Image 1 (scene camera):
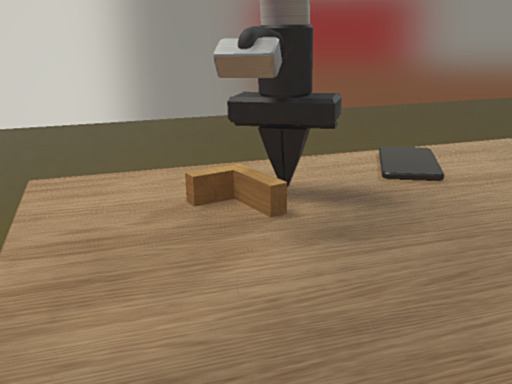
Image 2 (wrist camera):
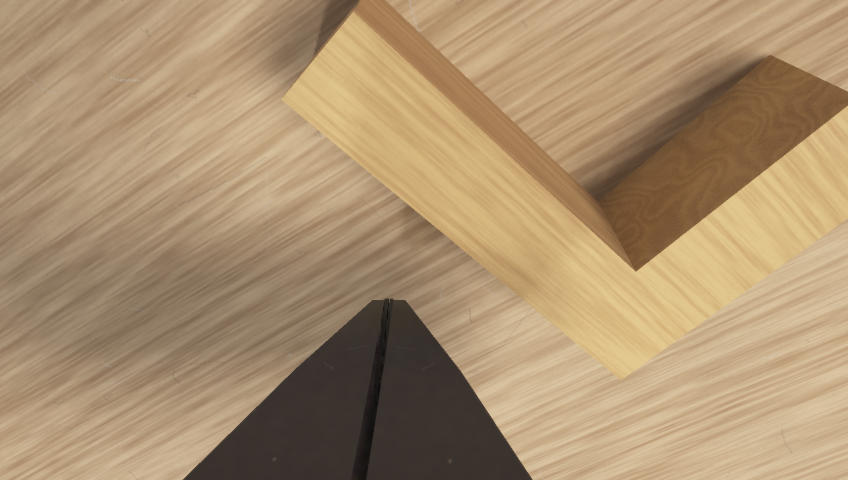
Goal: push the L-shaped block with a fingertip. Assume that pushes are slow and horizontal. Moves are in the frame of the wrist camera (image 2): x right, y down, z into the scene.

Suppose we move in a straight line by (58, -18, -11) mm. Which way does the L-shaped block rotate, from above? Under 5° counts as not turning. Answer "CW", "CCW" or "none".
CCW

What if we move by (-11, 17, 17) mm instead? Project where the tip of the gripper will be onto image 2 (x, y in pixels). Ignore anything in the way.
(353, 365)

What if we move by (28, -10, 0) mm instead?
(505, 271)

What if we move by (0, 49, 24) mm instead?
(394, 477)
